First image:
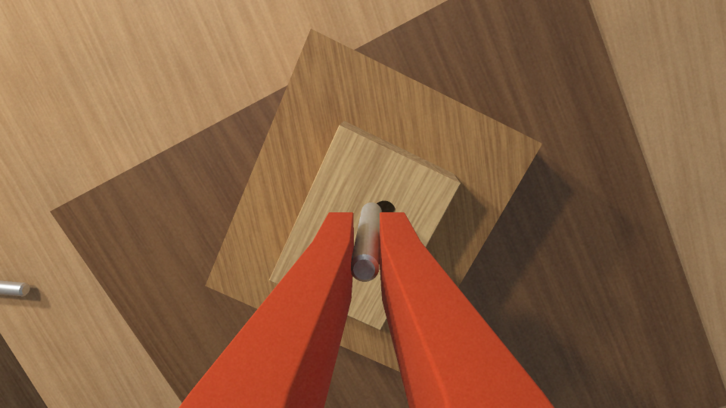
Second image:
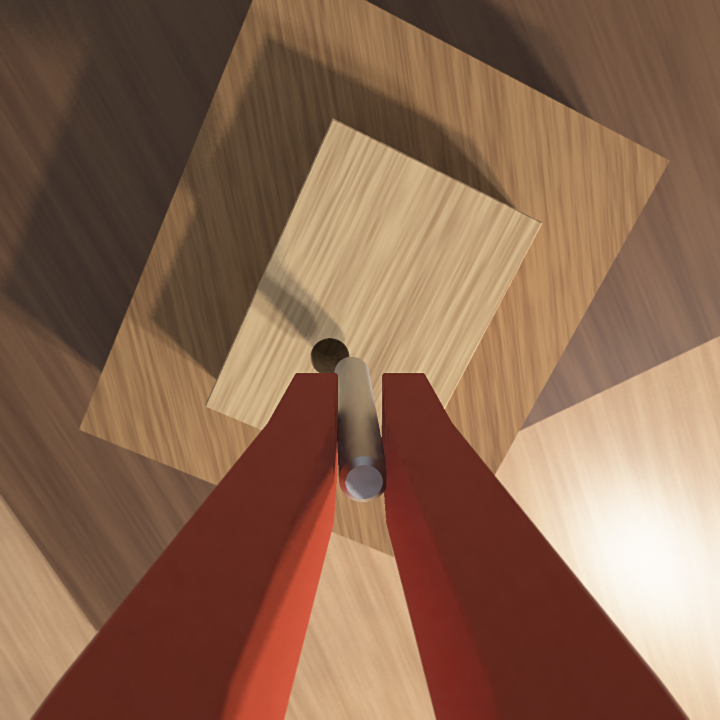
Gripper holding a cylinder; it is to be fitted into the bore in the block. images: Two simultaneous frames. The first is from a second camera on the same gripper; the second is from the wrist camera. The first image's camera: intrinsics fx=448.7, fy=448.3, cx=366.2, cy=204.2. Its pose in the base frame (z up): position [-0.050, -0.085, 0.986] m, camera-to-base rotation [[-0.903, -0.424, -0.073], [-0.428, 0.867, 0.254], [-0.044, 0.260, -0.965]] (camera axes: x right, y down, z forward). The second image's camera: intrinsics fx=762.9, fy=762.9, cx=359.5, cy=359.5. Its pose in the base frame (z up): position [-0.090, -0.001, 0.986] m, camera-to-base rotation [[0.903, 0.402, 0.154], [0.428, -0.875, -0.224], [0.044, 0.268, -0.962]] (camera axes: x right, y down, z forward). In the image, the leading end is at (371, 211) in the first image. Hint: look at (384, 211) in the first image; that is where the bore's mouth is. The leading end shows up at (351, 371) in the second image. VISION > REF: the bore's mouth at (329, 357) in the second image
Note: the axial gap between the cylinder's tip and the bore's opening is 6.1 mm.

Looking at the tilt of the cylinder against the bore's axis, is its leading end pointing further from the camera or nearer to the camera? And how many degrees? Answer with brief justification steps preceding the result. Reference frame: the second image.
Leading end at (351, 371)
50 mm back along its center line: (362, 466)
If it were straight, that would be at (362, 463)
The difference has a component of 3.6 px further from the camera
At about 5.96 px/mm, that's 3.6 / 5.96 = 0.6 mm
Its tail end leans asin(0.6 / 50) = 1° that way, so its leading end points nearer to the camera
Final answer: 1° nearer
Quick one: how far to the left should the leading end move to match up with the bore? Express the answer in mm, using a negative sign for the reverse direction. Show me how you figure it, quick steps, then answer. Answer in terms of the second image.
Leading end at (351, 371), bore at (329, 357)
Gap along the axis ≈ 6.1 mm
Pushed straight in, it lands at (350, 364)
Its miss has a component of 20.2 px to the right
Scale that way ≈ 4.44 px/mm
Offset = 20.2 / 4.44 = 4.5 mm
Final answer: 4.5
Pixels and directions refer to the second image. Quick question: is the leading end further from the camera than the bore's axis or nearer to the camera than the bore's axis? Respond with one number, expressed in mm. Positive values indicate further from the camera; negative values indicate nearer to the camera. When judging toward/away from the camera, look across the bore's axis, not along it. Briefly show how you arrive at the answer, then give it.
The second image: leading end at (351, 371), bore at (329, 357)
The first image: leading end at (371, 211), bore at (384, 211)
Let g be the gap along the axis, d the offset away from the second image's camera, and s the offset to the right in the second image
s ≈ 4.5 mm
In the second image it looks 3.3 mm out along the axis: 0.26 g + 0.96 d - 0.05 s = 3.3
In the first image it looks 0.1 mm out along the axis: 0.28 g - 0.96 d + 0.07 s = 0.1
Solving: g = 6.1 mm, d = 2.0 mm
Final answer: 2.0
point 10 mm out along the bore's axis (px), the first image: (384, 219)
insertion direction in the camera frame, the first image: [0.04, -0.26, 0.96]
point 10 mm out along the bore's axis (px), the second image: (330, 369)
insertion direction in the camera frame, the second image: [-0.04, -0.27, 0.96]
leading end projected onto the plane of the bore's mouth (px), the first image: (372, 207)
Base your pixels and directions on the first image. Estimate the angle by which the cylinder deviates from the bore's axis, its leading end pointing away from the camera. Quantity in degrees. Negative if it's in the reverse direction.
1
